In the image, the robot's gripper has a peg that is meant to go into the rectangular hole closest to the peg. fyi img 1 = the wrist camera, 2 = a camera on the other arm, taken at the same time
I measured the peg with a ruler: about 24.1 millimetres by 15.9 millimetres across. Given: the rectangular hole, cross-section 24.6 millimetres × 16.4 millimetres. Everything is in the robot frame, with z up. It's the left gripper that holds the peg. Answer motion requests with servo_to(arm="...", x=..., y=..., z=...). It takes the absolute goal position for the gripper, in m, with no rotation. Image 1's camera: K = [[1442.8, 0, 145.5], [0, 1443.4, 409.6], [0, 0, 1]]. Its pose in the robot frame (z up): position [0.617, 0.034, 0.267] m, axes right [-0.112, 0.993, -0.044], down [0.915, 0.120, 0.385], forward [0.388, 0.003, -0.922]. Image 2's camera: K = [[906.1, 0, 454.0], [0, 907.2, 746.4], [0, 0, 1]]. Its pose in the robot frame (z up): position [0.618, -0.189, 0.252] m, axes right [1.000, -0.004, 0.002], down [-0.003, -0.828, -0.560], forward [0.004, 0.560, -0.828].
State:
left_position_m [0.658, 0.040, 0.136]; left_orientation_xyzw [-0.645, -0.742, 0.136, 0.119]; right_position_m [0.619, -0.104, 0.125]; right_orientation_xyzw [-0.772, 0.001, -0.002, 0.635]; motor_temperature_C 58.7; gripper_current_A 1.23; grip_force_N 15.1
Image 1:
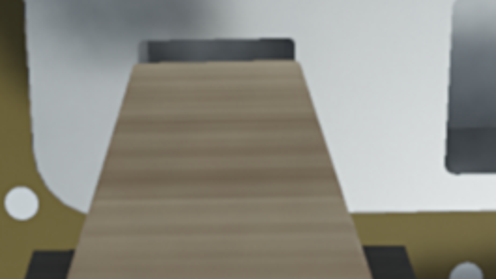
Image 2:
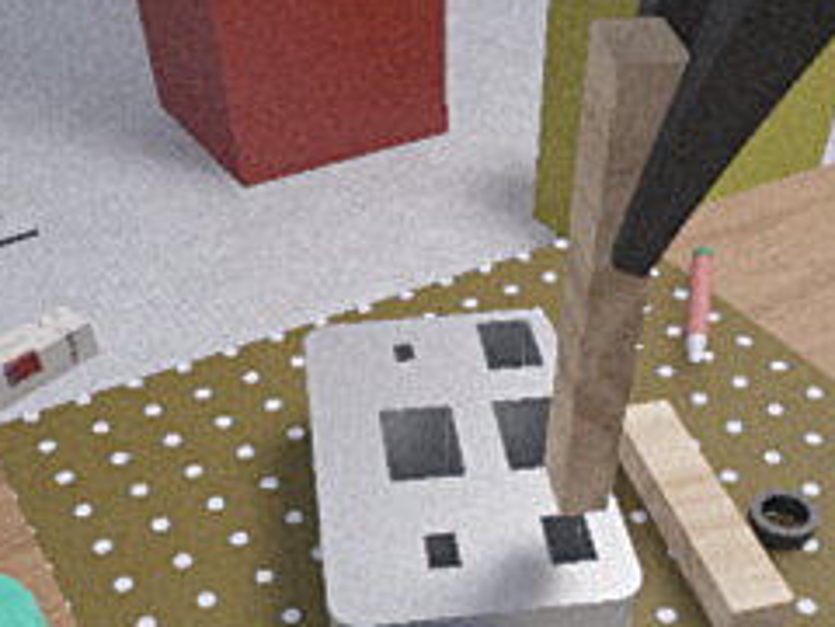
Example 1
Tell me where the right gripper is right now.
[0.619, -0.104, 0.125]

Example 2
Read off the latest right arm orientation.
[-0.772, 0.001, -0.002, 0.635]

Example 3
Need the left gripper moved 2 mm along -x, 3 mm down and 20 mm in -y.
servo_to(arm="left", x=0.656, y=0.020, z=0.133)
